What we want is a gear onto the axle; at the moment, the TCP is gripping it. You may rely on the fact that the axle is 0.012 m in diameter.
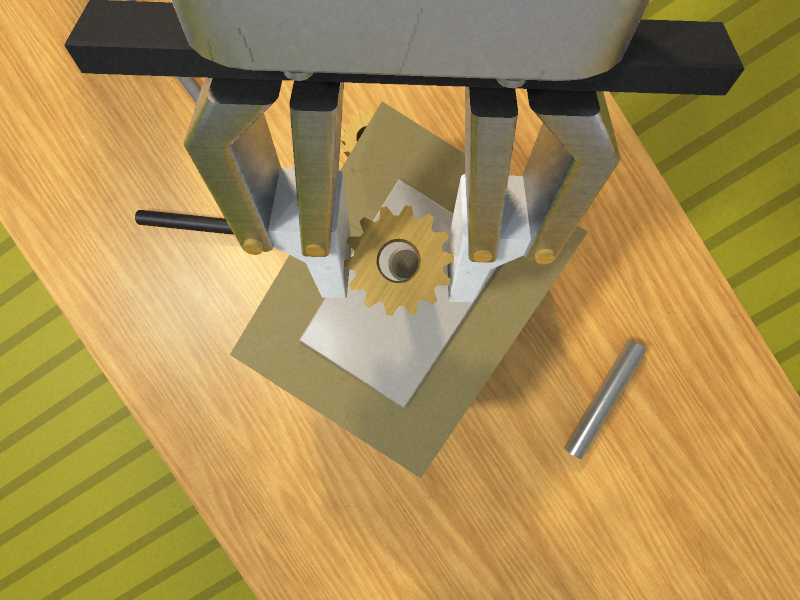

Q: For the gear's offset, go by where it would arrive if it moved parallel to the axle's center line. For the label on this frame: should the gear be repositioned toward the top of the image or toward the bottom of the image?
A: Bottom
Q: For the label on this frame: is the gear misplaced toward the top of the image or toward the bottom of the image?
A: Top
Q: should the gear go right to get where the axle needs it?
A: yes
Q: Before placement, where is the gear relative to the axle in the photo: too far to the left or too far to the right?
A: It's too far to the left.
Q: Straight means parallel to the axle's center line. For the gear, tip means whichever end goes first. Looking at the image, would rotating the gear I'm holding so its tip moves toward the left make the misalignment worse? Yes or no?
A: Yes
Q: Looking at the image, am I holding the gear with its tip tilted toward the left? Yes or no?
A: Yes
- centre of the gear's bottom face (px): (398, 261)
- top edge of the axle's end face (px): (405, 249)
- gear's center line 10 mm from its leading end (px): (398, 261)
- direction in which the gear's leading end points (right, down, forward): [0.00, -0.07, 1.00]
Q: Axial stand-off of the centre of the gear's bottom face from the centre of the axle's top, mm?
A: Hard to tell when looking along the axis: probably 0 to 17 mm. A side view would help.
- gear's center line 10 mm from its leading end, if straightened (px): (396, 261)
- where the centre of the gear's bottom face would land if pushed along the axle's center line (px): (401, 261)
